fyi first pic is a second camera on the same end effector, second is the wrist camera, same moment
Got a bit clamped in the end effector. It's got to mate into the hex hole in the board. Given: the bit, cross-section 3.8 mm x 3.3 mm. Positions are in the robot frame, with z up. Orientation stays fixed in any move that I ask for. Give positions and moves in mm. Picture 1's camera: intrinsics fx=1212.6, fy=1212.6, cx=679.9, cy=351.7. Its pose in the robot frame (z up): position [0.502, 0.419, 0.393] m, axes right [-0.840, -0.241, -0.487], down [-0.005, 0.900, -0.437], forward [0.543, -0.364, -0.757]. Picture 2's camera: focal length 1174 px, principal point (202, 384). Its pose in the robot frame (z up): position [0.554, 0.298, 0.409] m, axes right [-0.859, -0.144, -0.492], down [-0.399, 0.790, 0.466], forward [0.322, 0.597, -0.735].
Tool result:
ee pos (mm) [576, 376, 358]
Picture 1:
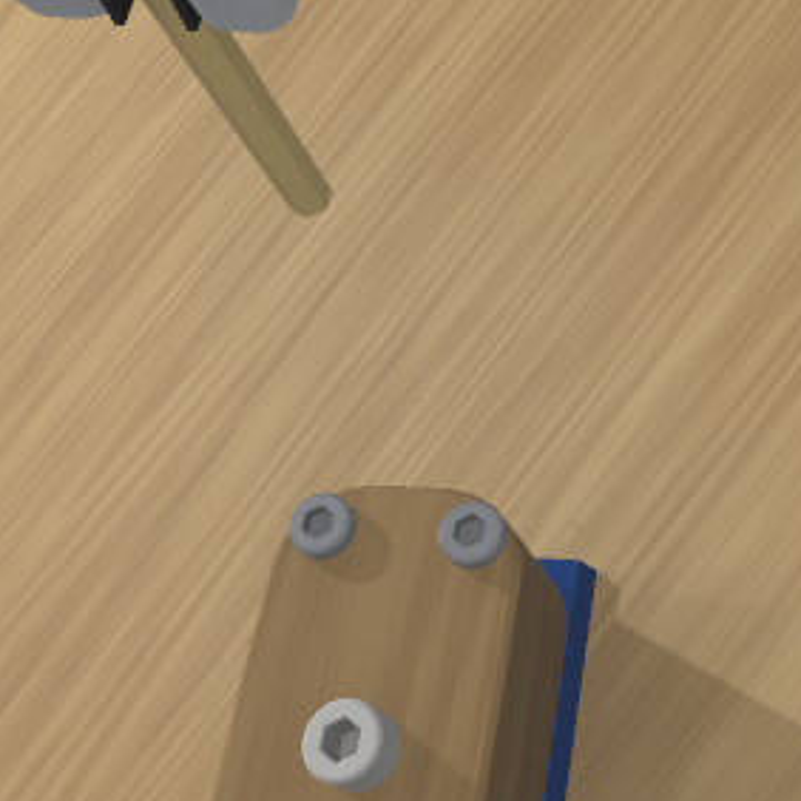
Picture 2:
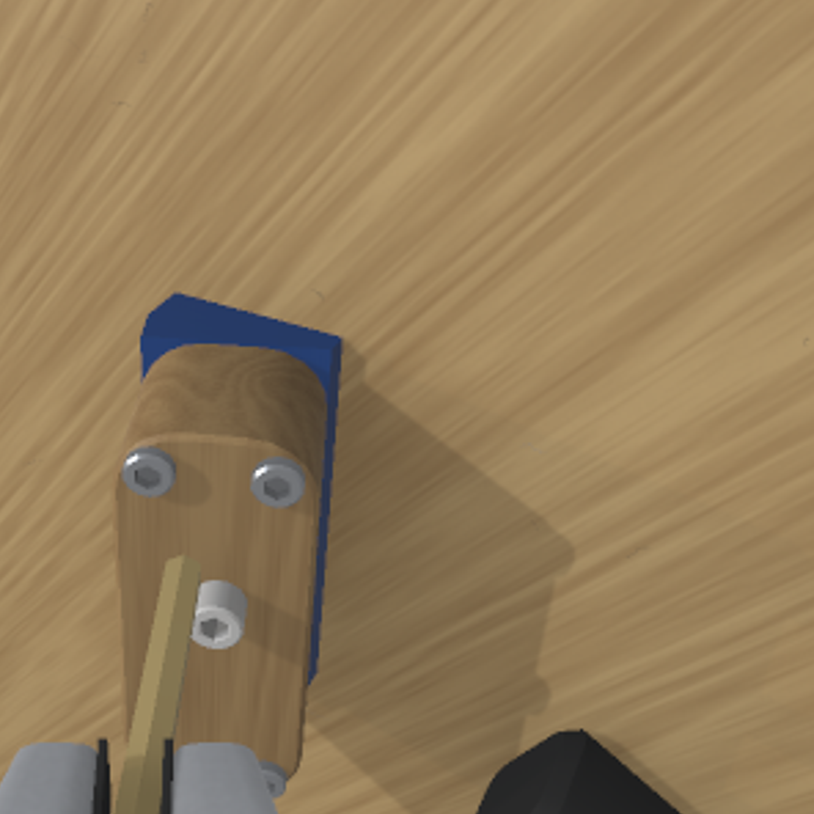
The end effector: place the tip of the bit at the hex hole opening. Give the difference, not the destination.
[6, 41, -29]
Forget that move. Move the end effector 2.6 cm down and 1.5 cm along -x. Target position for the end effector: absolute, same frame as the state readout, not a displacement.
[561, 376, 332]
